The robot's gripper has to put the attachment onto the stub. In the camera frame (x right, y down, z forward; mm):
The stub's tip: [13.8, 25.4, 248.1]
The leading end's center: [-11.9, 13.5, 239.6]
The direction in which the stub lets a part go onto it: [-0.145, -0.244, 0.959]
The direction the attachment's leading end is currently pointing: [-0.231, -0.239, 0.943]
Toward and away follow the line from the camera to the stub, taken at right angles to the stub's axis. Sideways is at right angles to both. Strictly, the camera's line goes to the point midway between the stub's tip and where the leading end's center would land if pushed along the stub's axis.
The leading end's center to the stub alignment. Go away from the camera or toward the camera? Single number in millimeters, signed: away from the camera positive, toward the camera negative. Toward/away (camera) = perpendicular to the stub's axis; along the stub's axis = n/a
+22.9
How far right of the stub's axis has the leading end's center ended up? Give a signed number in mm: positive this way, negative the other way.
-18.6
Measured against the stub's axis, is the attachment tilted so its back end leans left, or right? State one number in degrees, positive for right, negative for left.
+4.6
